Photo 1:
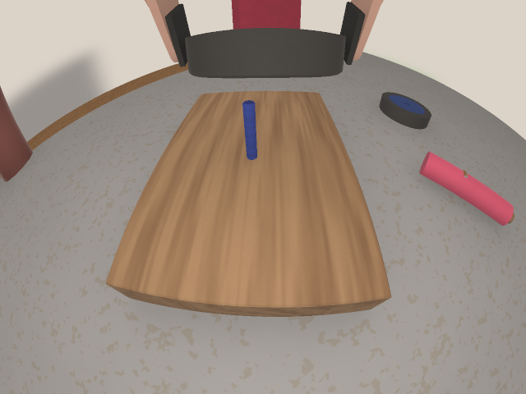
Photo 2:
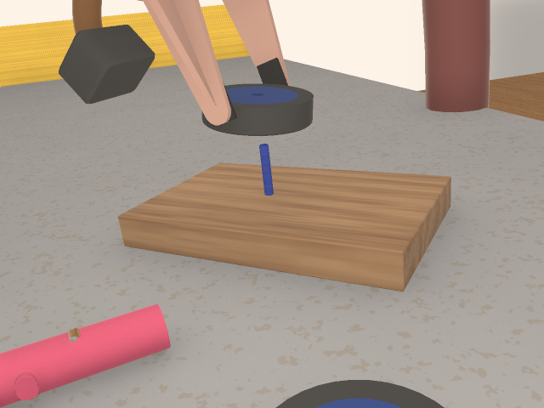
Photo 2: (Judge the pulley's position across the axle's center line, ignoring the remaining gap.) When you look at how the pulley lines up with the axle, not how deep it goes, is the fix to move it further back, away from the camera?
Yes

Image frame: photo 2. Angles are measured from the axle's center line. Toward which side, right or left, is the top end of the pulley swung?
right

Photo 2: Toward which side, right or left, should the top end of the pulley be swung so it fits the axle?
left

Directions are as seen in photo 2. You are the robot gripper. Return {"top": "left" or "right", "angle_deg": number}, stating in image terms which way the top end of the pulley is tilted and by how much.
{"top": "right", "angle_deg": 6}

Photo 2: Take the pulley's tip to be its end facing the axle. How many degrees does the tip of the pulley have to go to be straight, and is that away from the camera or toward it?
4°, toward the camera

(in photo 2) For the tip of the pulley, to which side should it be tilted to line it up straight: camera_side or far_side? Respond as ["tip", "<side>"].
["tip", "camera_side"]

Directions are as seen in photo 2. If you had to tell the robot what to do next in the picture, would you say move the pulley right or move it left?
I'd say move it right.
